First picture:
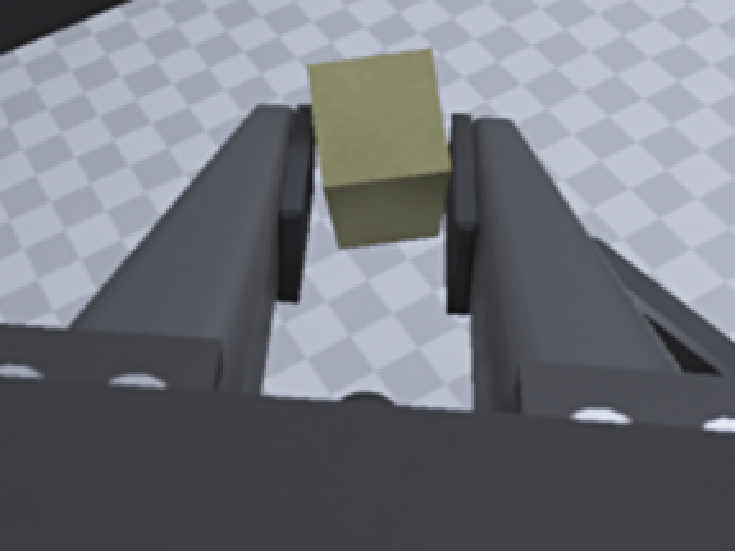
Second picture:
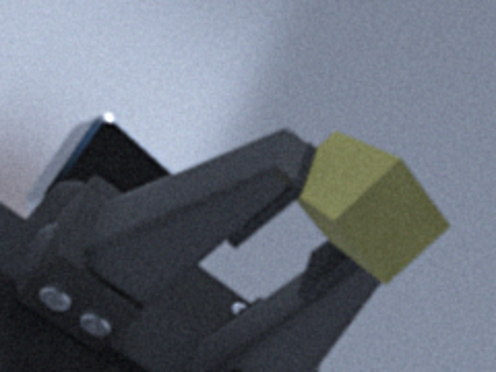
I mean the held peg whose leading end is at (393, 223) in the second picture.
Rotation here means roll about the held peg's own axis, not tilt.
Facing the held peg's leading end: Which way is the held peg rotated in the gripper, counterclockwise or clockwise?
Clockwise
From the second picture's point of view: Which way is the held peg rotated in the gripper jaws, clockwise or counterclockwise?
Clockwise
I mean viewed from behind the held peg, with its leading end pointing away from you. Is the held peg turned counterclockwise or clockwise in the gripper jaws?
Counterclockwise
